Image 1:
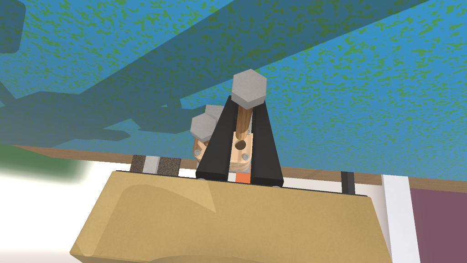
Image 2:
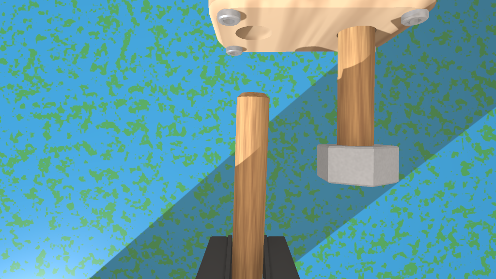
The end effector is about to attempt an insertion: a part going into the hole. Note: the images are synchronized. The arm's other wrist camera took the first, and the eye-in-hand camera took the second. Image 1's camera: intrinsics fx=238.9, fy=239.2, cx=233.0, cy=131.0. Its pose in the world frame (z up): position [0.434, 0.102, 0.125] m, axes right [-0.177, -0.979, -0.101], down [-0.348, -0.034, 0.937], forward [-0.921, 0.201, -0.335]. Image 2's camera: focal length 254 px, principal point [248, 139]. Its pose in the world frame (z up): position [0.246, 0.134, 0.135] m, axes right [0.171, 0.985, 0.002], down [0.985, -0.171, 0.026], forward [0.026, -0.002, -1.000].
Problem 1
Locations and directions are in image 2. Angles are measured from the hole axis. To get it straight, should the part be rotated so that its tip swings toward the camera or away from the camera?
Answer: Away from the camera

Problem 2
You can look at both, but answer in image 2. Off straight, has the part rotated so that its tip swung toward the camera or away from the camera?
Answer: Toward the camera

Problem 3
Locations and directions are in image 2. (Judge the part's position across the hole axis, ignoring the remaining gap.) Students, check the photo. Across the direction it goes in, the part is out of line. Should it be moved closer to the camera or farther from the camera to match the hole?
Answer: Closer

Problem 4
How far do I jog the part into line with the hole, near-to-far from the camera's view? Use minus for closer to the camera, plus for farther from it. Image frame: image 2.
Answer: -3.4 mm

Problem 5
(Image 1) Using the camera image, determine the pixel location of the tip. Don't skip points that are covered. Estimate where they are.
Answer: [241, 135]

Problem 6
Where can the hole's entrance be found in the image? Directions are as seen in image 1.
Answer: [240, 144]

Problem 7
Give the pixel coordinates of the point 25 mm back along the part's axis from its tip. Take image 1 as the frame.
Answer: [242, 124]

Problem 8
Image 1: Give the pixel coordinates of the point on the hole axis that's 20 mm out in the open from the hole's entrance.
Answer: [240, 138]

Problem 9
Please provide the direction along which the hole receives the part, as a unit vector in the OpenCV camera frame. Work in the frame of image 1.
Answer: [0.01, 0.34, 0.94]

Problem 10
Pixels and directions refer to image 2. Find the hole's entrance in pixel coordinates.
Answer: [253, 33]

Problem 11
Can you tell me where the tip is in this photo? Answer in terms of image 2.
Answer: [253, 93]

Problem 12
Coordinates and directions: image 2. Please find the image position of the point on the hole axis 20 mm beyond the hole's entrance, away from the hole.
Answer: [254, 101]

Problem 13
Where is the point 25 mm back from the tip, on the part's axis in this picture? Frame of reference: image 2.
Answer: [250, 172]

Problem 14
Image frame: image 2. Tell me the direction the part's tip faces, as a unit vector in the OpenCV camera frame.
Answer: [0.03, -1.00, -0.07]

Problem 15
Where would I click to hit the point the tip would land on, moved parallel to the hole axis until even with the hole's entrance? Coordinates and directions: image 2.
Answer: [253, 37]

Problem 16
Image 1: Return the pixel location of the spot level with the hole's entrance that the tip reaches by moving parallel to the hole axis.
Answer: [240, 141]
